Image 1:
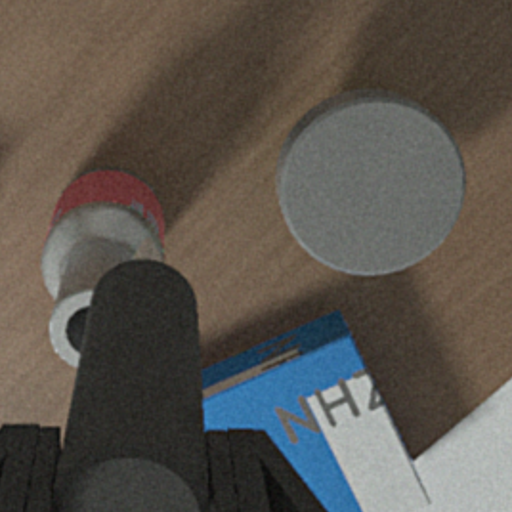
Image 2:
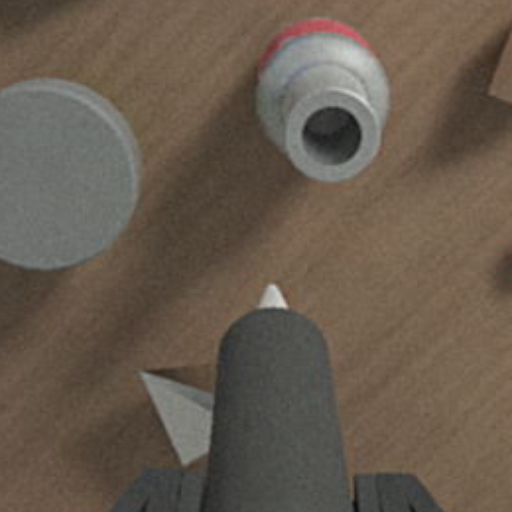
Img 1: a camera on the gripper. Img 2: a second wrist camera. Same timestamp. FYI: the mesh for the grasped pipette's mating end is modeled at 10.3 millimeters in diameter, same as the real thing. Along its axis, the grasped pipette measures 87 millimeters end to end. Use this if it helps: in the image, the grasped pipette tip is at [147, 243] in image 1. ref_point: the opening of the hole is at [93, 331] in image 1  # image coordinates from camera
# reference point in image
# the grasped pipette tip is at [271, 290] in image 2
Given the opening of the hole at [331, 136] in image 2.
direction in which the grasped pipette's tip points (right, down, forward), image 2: [-0.01, -0.26, 0.97]
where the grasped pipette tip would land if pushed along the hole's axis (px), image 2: [271, 261]
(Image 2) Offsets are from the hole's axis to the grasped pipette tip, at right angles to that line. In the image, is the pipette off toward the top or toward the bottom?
Bottom
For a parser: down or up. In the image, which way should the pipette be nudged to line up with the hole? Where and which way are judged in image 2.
up
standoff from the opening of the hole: 16.2 mm
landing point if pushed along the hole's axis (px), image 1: [148, 216]
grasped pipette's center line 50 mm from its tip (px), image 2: [275, 415]
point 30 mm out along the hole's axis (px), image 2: [341, 173]
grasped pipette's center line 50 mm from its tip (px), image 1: [140, 363]
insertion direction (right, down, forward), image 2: [0.00, -0.26, 0.97]
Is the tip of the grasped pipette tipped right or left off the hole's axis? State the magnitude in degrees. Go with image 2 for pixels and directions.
left, 1°
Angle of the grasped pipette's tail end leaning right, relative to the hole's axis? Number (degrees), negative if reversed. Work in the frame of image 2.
1
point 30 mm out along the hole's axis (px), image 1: [83, 401]
